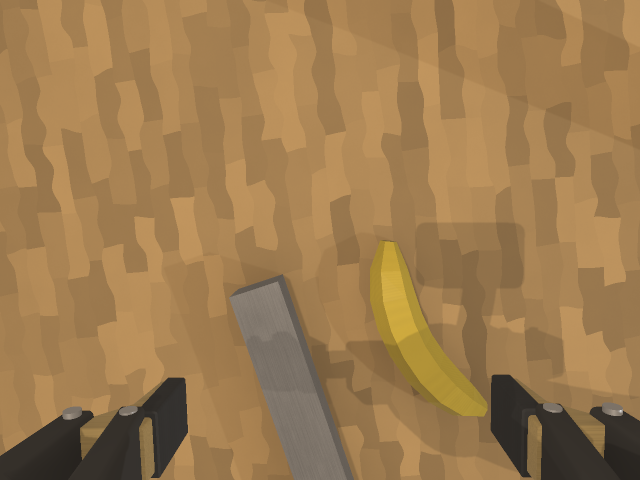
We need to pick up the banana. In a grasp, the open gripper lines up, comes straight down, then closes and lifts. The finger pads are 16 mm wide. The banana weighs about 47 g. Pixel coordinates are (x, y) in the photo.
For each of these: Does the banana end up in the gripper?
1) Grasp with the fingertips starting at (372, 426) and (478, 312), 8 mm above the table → Yes
